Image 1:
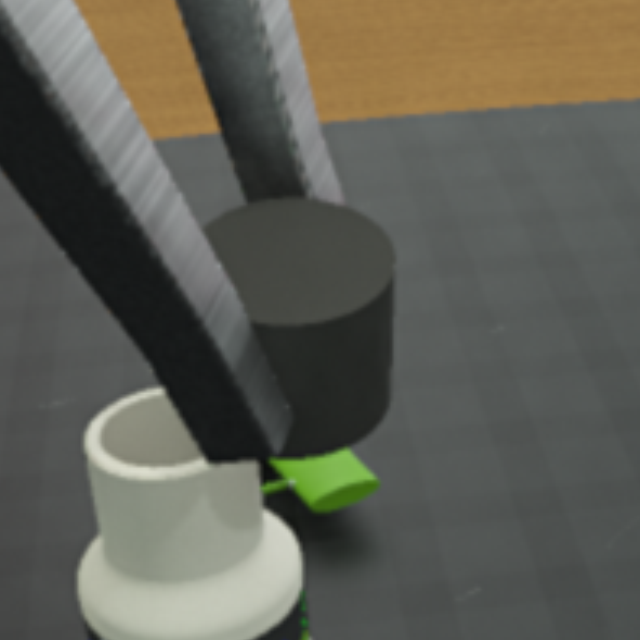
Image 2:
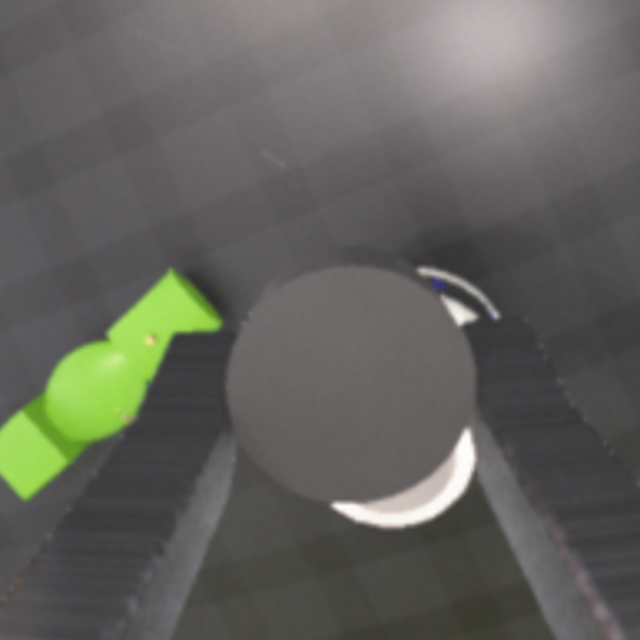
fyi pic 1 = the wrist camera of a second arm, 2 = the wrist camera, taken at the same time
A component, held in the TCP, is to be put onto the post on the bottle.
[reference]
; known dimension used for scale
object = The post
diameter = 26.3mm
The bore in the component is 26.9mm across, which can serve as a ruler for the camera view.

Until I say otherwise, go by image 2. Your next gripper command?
Swing the component's tail end 6 degrees left and 9 degrees to the far side, pivoting on its leading end. Shift the component 10.8 mm right and 16.6 mm to the far side. Then slide it straight on.
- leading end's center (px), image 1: x=293, y=393
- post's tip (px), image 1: x=167, y=428
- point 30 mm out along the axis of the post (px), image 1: x=143, y=251
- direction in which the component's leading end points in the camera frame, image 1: [-0.07, 0.69, 0.72]
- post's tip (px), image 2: x=388, y=453
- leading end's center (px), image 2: x=349, y=347
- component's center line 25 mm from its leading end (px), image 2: x=351, y=388
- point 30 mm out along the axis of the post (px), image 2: x=360, y=548
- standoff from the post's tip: 5.5 mm
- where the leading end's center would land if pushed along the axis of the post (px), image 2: x=355, y=335
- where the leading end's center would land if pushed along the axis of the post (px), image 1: x=295, y=424
